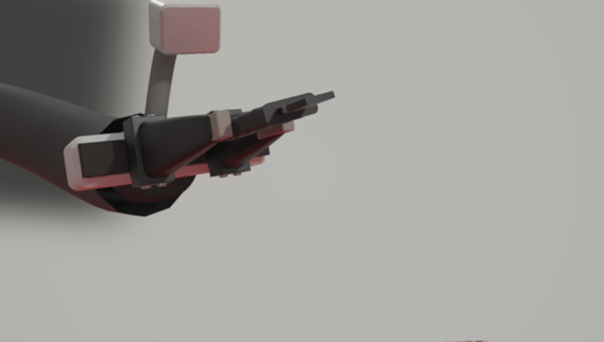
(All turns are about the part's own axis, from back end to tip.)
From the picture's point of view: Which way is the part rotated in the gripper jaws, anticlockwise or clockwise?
Anticlockwise
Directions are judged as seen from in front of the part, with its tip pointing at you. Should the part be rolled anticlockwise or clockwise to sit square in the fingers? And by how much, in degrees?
Clockwise, 9 degrees
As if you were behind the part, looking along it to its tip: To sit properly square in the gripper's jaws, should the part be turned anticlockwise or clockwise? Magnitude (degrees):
Anticlockwise, 9 degrees
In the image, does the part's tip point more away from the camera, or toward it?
Toward
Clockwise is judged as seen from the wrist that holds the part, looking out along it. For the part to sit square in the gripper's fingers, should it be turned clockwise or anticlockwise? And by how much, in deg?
Anticlockwise, 9 degrees
